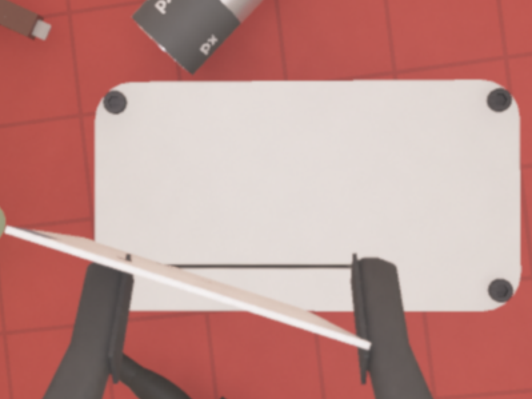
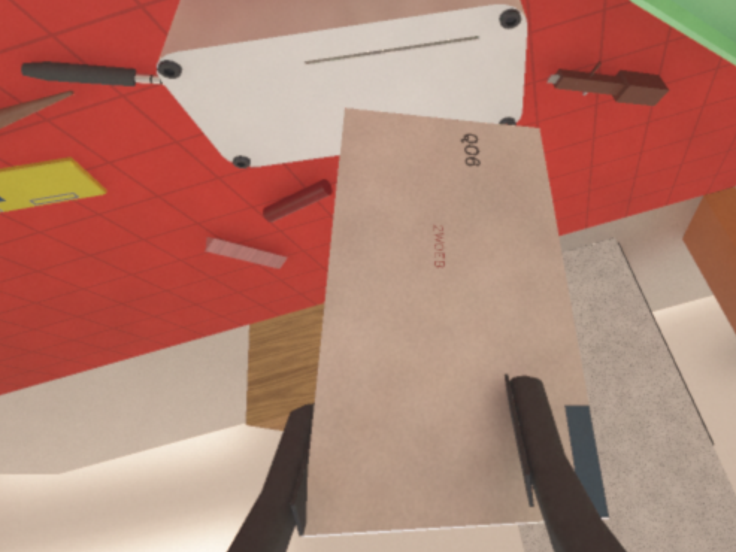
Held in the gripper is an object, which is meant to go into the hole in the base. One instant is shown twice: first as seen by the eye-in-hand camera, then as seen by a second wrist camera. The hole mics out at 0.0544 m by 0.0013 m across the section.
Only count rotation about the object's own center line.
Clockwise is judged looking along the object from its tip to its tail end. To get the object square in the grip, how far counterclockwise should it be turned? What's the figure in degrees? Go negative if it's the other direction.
-18
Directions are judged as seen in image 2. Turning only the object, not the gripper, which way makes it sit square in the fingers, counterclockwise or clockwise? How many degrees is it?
Counterclockwise, 18°
